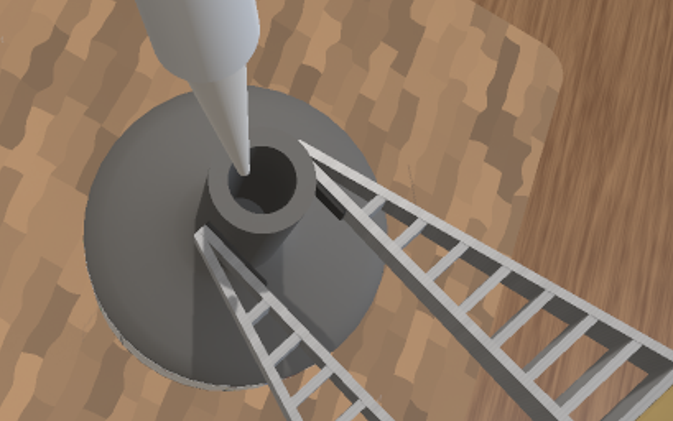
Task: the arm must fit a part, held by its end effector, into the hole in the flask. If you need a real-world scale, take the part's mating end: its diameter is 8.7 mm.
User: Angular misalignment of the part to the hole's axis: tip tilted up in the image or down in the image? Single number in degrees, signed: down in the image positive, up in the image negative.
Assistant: 8

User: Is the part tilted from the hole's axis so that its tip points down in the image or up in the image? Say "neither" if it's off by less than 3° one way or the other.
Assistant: Down

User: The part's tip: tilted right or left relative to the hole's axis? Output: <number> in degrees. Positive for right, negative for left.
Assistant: 10

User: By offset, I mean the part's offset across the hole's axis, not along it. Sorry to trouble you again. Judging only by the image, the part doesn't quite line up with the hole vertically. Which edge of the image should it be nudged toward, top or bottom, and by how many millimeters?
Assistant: Top, 0.8 mm

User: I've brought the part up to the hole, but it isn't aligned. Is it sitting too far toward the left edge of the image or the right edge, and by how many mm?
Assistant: The left edge, 3.8 mm

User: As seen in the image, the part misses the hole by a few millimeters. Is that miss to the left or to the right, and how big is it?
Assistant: To the left, 3.8 mm
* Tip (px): (243, 170)
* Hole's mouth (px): (262, 180)
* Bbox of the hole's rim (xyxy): [227, 146, 296, 214]
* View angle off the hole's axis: 12°
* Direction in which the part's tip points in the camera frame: [0.16, 0.25, 0.96]

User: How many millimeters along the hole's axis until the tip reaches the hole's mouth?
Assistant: Hard to tell from nearly end-on: about 0 to 19 mm. A look from the side would settle it.
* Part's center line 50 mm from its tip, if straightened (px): (280, 80)
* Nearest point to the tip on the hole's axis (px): (269, 164)
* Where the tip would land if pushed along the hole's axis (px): (237, 185)
